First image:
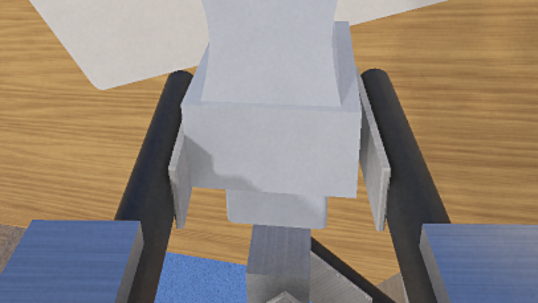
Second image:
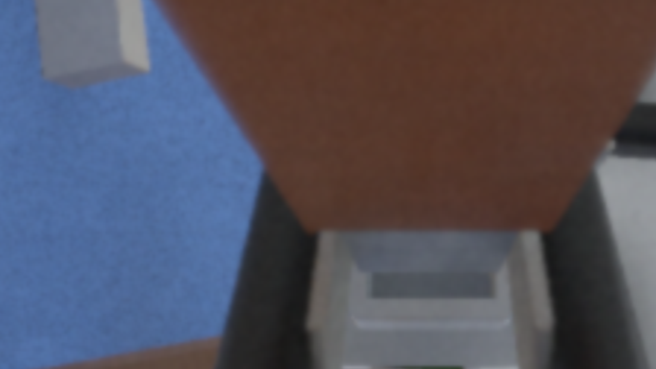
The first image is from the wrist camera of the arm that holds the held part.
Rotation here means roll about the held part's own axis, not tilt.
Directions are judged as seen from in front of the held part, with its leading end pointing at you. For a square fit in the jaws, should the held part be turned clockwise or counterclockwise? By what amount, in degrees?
Clockwise, 4.9°
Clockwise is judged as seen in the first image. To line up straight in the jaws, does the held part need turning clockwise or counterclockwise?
Counterclockwise
